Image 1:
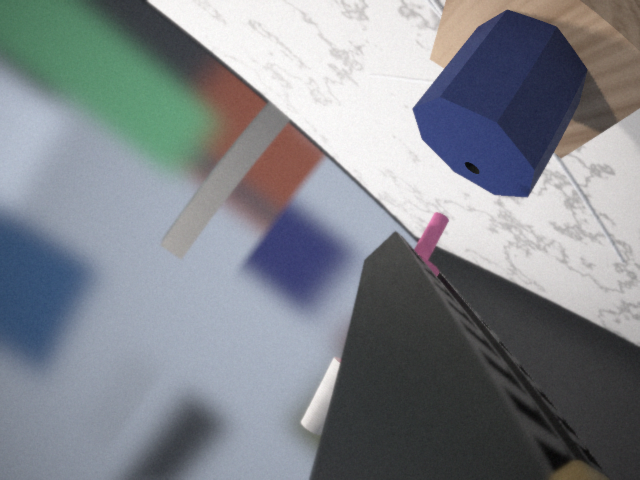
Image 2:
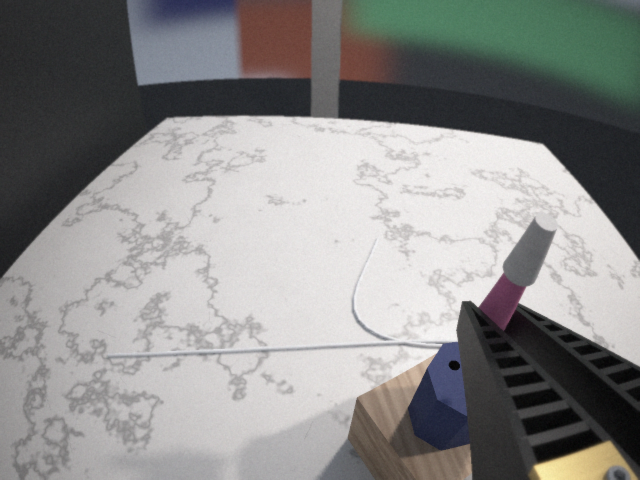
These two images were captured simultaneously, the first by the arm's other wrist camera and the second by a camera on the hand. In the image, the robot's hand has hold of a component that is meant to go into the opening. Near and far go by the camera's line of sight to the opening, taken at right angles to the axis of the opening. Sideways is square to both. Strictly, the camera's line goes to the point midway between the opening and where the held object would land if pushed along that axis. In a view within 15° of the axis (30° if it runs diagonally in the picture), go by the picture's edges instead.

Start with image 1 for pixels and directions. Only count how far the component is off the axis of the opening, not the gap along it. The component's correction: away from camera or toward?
Away from the camera.

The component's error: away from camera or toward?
Toward the camera.

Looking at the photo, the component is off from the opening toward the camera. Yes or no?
Yes

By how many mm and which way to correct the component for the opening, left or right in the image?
0.9 mm left

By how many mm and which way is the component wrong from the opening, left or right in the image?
0.9 mm right

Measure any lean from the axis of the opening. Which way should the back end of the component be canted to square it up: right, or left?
It should be canted left.

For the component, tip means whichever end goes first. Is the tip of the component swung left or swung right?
It's swung left.

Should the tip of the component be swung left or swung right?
It should be swung right.

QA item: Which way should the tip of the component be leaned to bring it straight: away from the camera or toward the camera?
The tip should be leaned 5.6° toward the camera.

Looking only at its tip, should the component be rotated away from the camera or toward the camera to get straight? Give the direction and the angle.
Toward the camera, 5.6°

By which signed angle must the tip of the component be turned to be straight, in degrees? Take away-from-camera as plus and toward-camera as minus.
-5.6°
